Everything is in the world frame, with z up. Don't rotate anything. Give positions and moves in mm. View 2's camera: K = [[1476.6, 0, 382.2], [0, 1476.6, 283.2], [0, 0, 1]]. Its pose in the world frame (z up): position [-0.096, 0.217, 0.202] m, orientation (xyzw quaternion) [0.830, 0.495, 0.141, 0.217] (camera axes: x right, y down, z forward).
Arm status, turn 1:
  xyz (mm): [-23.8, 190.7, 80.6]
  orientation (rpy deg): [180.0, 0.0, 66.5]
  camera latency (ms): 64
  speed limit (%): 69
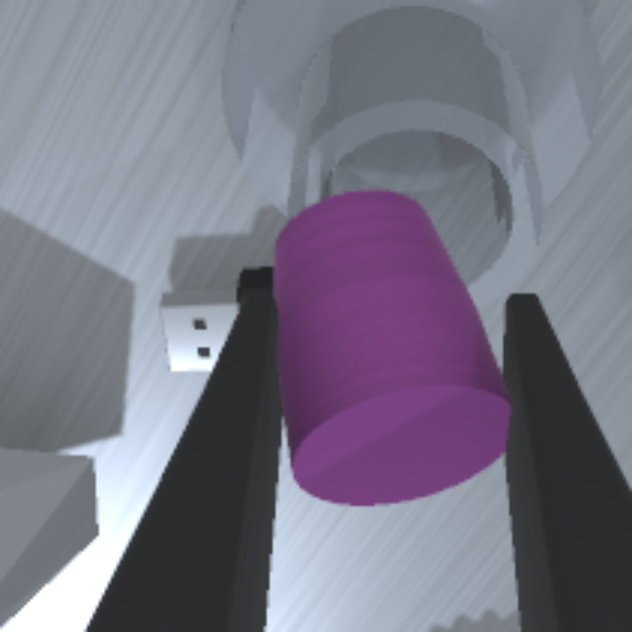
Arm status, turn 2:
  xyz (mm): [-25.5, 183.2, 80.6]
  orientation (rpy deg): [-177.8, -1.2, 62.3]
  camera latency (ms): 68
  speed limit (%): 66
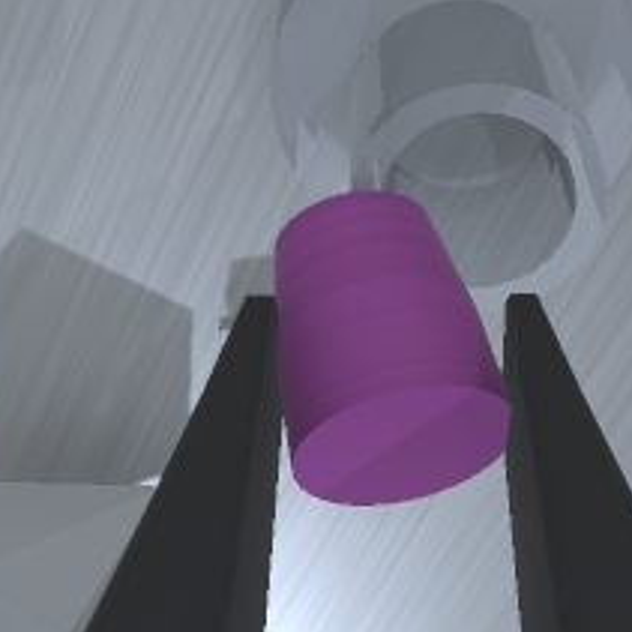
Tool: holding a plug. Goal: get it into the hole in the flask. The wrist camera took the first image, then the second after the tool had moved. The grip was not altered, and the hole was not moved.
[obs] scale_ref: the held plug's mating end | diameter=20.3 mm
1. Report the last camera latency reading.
68 ms

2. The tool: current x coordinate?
-25.5

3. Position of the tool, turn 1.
[-23.8, 190.7, 80.6]

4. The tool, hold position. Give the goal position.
[-25.5, 183.2, 80.6]
